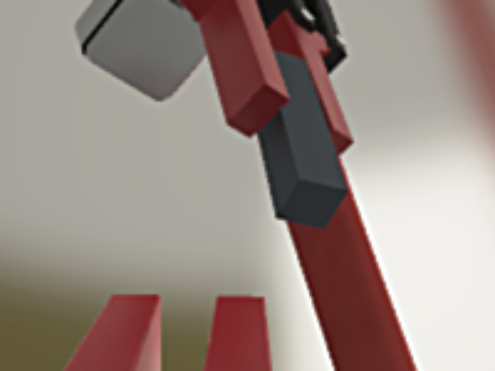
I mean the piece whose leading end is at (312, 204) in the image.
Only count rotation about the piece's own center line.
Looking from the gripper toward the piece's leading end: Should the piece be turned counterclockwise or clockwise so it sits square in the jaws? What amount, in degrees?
counterclockwise, 18°
